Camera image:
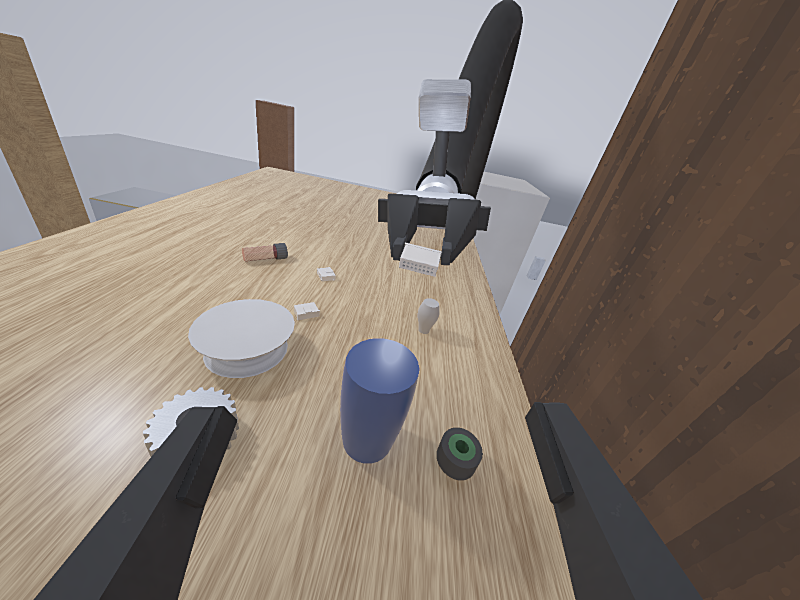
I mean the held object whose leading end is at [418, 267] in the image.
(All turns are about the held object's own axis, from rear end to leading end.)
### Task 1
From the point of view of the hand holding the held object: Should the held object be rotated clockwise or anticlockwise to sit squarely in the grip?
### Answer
Clockwise

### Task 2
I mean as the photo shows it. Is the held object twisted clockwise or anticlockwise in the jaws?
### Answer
Clockwise

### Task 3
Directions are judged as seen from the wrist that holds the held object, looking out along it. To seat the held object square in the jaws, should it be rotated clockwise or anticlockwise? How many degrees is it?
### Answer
Clockwise, 8.1°
